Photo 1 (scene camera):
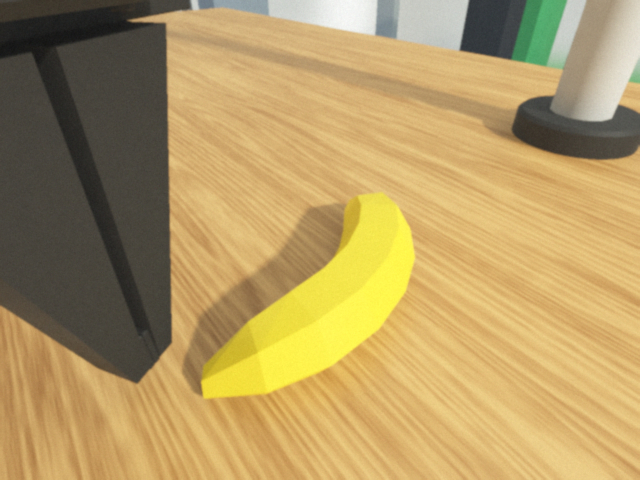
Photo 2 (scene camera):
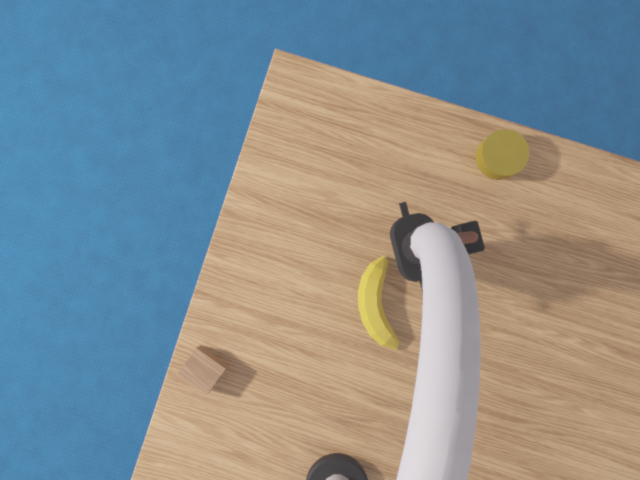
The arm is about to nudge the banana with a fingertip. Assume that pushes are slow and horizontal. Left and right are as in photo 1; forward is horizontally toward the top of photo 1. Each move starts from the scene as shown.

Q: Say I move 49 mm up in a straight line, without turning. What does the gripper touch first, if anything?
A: Nothing

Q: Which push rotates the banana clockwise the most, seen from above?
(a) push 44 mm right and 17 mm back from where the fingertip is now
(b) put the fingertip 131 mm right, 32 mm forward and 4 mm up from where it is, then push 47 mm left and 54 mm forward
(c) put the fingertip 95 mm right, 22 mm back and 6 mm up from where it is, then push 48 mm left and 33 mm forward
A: (c)
